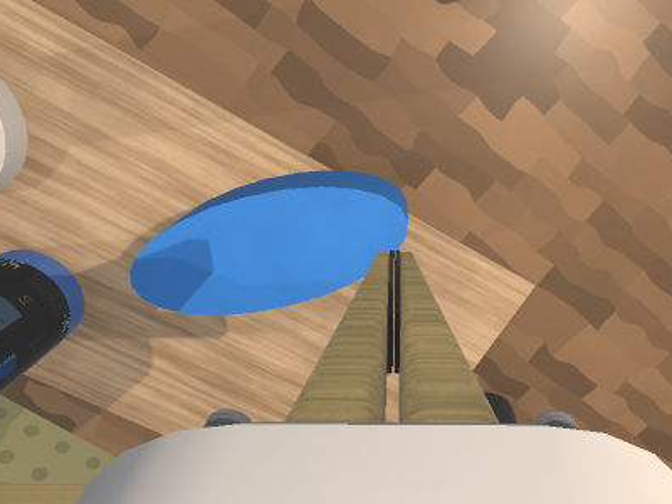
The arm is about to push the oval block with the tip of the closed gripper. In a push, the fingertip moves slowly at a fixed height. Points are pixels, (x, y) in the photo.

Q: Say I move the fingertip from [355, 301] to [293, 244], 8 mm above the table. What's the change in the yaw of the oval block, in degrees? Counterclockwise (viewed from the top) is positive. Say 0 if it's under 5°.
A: 0
